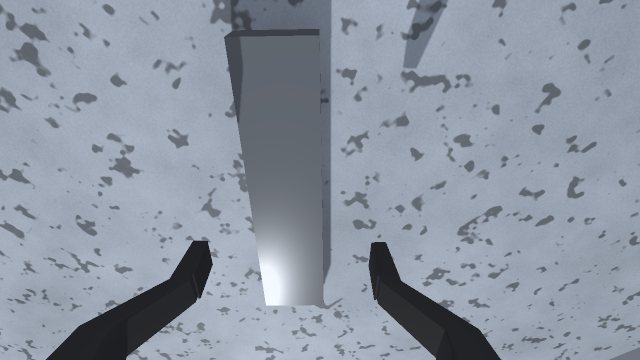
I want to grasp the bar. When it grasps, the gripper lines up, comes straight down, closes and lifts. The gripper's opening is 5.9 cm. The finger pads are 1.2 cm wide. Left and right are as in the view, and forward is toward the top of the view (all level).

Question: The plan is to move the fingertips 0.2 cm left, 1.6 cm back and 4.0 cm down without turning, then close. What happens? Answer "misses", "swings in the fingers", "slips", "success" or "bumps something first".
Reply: success

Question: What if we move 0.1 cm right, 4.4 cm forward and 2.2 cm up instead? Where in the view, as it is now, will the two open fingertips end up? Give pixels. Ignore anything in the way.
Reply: (160, 185) and (398, 187)

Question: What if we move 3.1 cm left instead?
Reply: (126, 252) and (285, 254)

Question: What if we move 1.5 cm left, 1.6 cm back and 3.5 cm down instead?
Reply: (205, 226) and (327, 227)

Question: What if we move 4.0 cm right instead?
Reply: (318, 252) and (477, 254)

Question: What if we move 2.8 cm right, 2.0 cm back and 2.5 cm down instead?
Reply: (293, 245) and (419, 246)

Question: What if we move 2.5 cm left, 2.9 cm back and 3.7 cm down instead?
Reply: (191, 241) and (307, 242)
